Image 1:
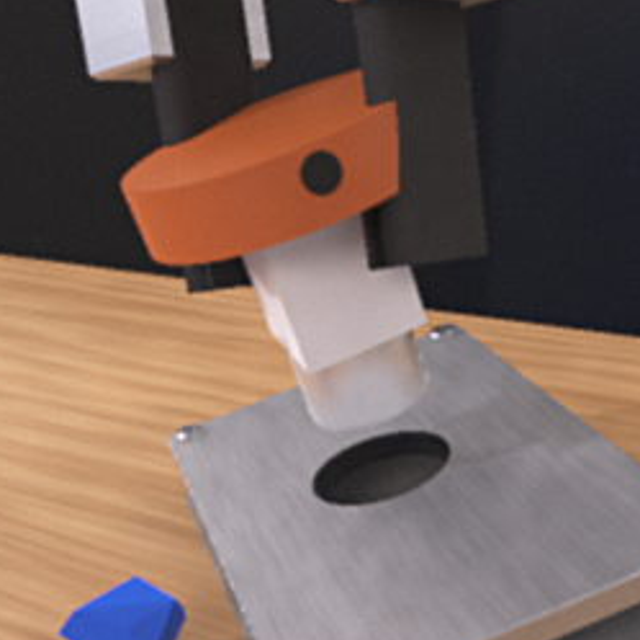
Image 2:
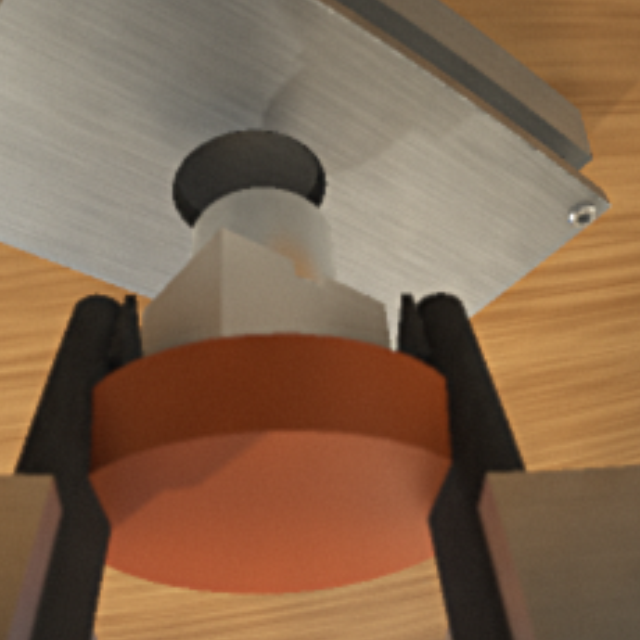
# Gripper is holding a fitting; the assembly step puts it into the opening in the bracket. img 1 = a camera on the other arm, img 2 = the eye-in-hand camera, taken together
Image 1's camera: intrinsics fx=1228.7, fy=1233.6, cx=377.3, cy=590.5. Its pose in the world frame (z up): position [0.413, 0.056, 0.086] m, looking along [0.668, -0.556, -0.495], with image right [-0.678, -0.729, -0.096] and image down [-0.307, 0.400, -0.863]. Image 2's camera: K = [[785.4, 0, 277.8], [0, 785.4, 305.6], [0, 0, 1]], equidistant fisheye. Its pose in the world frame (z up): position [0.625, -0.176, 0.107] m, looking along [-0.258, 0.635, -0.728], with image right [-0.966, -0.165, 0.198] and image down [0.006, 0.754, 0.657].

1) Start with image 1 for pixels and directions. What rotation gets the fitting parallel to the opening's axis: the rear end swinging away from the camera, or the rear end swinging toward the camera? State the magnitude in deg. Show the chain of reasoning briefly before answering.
If it were straight, the fitting would be seen about 67° from end-on
It's seen about 68° from end-on
Its rear end leans 68 - 67 = 1° away from the camera, so its tip points toward the camera
So: Toward, 1°
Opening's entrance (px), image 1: (380, 466)
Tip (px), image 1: (371, 401)
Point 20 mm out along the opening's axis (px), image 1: (353, 380)
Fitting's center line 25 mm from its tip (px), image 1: (330, 285)
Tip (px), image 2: (261, 235)
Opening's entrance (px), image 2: (249, 190)
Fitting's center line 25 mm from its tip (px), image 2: (265, 349)
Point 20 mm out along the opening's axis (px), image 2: (257, 267)
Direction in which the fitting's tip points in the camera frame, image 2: [-0.04, -0.78, 0.62]
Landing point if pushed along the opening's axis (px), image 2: (255, 182)
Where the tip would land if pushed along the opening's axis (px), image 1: (390, 462)
